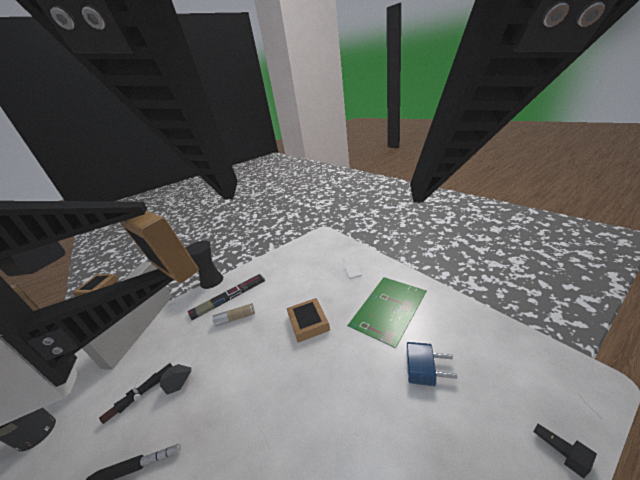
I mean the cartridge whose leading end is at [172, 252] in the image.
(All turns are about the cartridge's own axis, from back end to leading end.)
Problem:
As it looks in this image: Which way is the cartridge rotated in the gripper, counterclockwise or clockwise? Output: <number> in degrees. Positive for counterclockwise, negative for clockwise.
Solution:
6

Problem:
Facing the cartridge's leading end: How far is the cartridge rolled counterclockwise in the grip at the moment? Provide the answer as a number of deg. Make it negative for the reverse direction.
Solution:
6

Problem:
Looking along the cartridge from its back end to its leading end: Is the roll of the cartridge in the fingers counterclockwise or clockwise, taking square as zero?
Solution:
clockwise
